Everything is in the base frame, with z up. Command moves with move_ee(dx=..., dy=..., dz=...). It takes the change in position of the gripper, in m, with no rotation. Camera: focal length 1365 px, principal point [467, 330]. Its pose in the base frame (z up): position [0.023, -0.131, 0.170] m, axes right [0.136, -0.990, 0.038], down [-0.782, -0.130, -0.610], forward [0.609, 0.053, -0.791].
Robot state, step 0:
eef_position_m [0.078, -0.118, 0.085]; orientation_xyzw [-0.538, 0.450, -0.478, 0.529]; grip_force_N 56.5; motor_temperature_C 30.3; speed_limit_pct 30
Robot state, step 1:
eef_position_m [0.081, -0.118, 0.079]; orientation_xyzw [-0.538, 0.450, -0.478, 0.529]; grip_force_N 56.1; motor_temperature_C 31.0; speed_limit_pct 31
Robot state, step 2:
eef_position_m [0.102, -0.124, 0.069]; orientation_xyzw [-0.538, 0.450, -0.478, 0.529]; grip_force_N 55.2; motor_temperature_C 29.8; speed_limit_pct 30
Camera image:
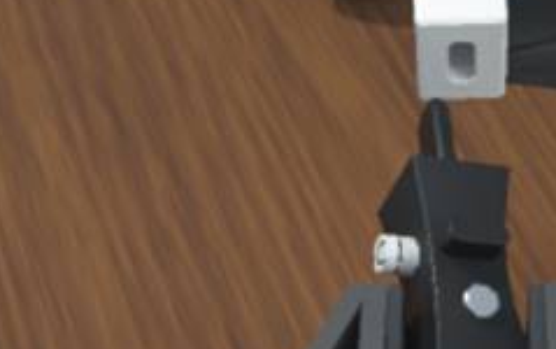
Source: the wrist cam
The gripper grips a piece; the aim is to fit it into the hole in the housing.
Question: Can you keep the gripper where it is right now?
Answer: move_ee(dx=0.000, dy=0.000, dz=0.000)
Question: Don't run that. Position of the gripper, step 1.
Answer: [0.081, -0.118, 0.079]
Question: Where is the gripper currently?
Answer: [0.102, -0.124, 0.069]
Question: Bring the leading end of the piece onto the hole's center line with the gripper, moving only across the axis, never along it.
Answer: move_ee(dx=0.000, dy=-0.003, dz=0.006)
